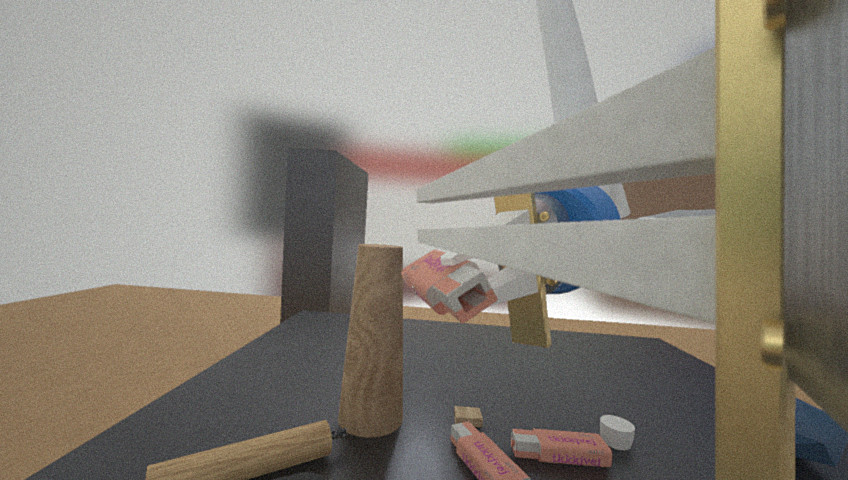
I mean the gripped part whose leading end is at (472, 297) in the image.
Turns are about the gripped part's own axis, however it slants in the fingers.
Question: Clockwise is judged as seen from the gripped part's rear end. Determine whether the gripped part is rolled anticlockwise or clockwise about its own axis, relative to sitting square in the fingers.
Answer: Clockwise
